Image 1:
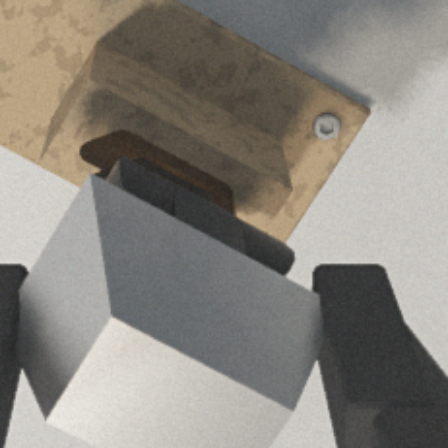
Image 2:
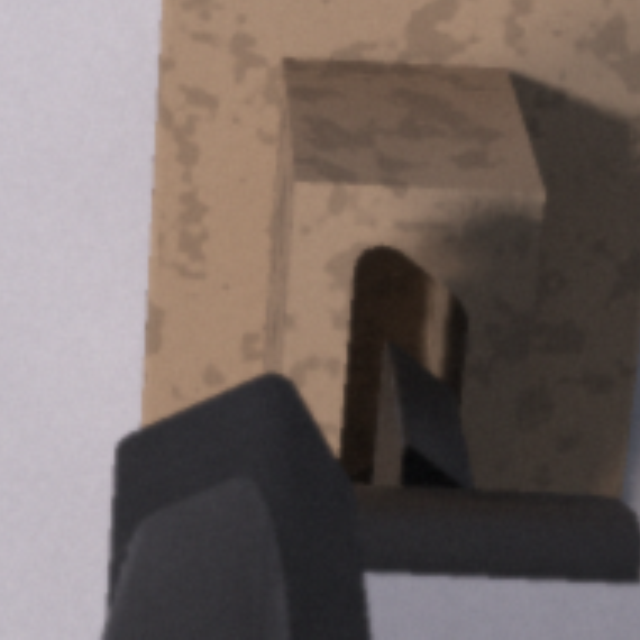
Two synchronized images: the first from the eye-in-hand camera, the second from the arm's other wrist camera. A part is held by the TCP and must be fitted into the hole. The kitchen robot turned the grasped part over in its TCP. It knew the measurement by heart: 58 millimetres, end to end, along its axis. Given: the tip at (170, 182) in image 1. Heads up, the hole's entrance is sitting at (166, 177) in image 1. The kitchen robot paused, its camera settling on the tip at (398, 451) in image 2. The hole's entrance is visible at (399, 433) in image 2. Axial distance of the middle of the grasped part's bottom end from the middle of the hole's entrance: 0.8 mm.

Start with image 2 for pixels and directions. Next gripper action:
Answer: It's lined up and straight, so guide it straight in.

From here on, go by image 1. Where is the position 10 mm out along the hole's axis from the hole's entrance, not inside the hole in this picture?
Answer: (165, 206)

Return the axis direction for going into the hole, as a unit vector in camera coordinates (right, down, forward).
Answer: [0.00, -0.24, 0.97]

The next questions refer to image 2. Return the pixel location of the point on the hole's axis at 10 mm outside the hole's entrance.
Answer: (413, 523)

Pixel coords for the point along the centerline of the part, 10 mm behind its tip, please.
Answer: (413, 542)

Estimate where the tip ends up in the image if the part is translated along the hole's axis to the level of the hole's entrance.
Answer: (397, 444)

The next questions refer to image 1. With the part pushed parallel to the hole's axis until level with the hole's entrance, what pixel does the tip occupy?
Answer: (170, 180)
